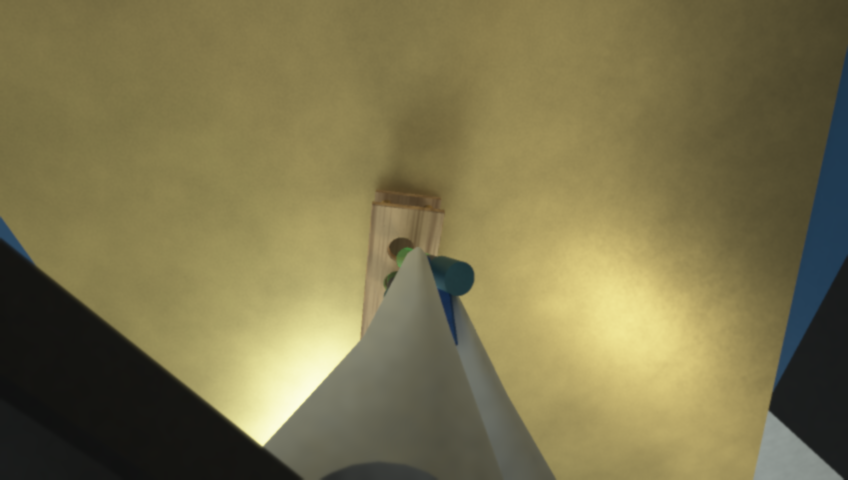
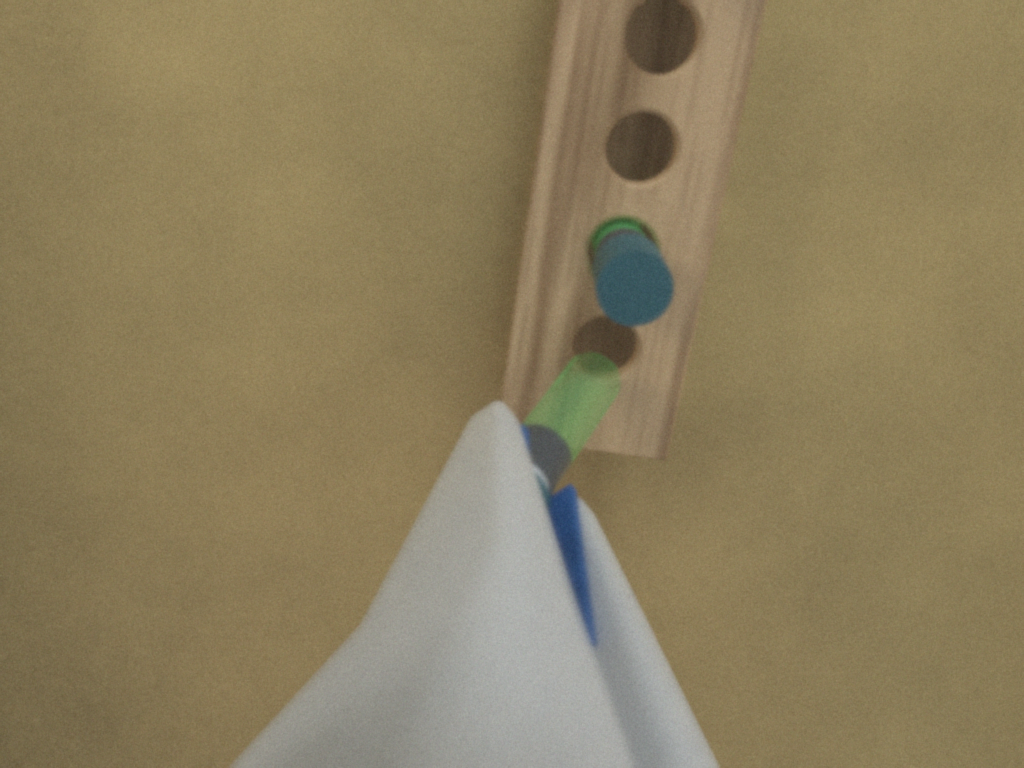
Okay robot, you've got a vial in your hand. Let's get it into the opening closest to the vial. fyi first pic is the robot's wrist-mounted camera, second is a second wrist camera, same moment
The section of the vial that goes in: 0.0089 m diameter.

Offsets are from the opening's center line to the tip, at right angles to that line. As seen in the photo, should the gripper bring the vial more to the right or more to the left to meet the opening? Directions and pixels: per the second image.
It should bring it more to the right.
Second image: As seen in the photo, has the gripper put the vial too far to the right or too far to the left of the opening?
It has put it too far to the left.
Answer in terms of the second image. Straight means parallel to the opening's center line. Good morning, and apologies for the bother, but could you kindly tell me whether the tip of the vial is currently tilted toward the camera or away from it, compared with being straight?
Toward
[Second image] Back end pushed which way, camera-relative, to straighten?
Toward the camera.
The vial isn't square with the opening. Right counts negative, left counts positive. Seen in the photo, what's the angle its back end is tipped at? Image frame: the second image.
27°
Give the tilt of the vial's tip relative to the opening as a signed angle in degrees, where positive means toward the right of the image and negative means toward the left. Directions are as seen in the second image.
+27°
